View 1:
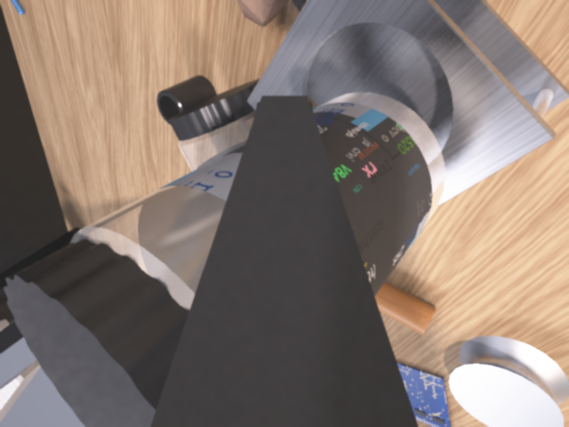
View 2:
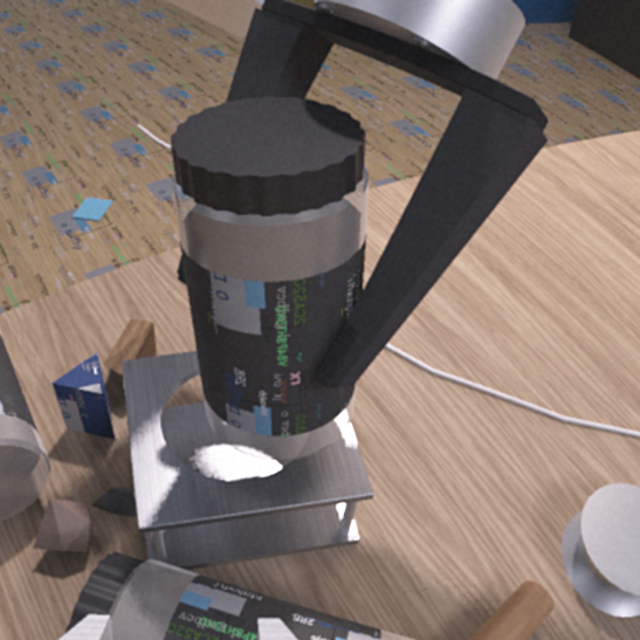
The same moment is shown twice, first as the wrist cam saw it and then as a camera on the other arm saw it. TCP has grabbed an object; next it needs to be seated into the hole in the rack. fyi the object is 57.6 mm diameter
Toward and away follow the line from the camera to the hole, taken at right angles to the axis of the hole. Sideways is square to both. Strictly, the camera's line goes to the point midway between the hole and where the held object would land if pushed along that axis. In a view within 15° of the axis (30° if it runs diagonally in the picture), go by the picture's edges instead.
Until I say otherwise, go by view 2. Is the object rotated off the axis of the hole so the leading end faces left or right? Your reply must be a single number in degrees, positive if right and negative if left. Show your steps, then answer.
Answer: Leading end at [279, 405]
50 mm back along its center line: [276, 306]
If it were straight, that would be at [286, 312]
The difference has a component of 10.9 px left
At about 2.97 px/mm, that's 10.9 / 2.97 = 3.7 mm
Its tail end leans asin(3.7 / 50) = 4° that way, so its leading end points right
Answer: 4
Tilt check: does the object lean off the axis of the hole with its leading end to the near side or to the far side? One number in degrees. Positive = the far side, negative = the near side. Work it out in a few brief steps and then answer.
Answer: Leading end at [279, 405]
50 mm back along its center line: [276, 306]
If it were straight, that would be at [286, 312]
The difference has a component of 6.4 px to the far side
At about 2.02 px/mm, that's 6.4 / 2.02 = 3.2 mm
Its tail end leans asin(3.2 / 50) = 4° that way, so its leading end points to the near side
Answer: -4
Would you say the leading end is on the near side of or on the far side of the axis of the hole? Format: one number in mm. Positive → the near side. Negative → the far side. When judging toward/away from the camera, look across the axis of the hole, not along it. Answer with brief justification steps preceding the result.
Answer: View 2: leading end at [279, 405], hole at [235, 417]
View 1: leading end at [368, 168], hole at [369, 109]
Let g be the gap along the axis, d the offset away from view 2's camera, and s the offset to the right in view 2
s ≈ 17.5 mm
In view 2 it looks 4.5 mm out along the axis: 0.61 g + 0.79 d - 0.04 s = 4.5
In view 1 it looks 13.4 mm out along the axis: 0.54 g - 0.83 d + 0.11 s = 13.4
Solving: g = 14.3 mm, d = -4.5 mm
Answer: 4.5
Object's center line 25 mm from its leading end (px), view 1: [336, 195]
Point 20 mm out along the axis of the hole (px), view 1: [344, 130]
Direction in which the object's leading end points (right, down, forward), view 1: [0.57, -0.45, 0.69]
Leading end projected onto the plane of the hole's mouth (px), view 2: [277, 427]
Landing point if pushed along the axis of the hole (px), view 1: [384, 151]
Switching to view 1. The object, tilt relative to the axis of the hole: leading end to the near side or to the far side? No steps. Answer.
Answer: Far side
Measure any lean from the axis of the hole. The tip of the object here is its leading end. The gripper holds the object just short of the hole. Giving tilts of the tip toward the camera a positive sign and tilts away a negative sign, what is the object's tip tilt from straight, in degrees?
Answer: -4°
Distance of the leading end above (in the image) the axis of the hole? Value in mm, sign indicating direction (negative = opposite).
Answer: -16.0
